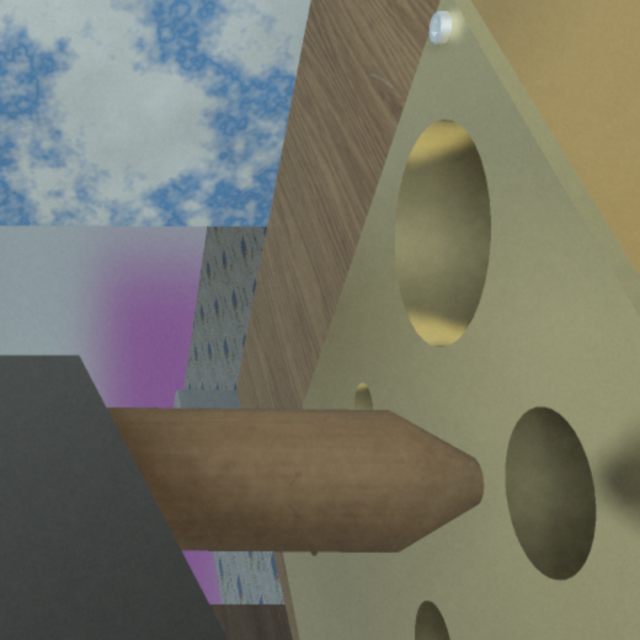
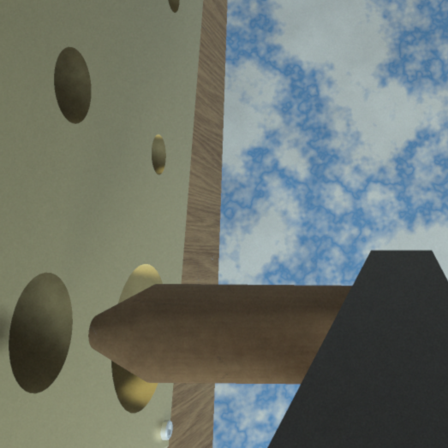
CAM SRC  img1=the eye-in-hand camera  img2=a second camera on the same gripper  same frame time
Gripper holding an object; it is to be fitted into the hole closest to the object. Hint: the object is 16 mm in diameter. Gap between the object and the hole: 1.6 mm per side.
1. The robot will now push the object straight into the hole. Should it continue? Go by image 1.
No. Shift the object 1.2 mm toward the bottom of the picture. Then guide it straight in.
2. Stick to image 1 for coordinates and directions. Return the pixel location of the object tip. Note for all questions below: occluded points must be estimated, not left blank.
(472, 481)
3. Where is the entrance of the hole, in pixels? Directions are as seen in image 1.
(546, 491)
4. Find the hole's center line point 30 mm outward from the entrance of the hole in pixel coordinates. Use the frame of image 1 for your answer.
(283, 490)
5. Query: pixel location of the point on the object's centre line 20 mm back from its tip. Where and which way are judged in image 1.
(298, 479)
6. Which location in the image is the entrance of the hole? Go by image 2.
(43, 331)
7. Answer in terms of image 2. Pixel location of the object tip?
(96, 331)
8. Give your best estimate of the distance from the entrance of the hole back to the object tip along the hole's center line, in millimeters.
7.9
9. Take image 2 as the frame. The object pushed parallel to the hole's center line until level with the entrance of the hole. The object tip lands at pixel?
(48, 331)
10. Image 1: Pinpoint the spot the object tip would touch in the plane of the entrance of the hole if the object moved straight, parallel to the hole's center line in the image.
(541, 481)
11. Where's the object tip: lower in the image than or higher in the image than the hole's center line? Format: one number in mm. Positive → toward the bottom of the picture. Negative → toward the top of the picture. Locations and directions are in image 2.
0.0
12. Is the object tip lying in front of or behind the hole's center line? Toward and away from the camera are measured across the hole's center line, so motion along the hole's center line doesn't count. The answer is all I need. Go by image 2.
Behind
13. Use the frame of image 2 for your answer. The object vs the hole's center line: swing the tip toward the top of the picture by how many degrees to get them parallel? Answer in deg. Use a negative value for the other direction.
0
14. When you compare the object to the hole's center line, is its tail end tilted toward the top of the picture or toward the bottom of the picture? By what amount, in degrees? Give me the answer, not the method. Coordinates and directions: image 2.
0 degrees
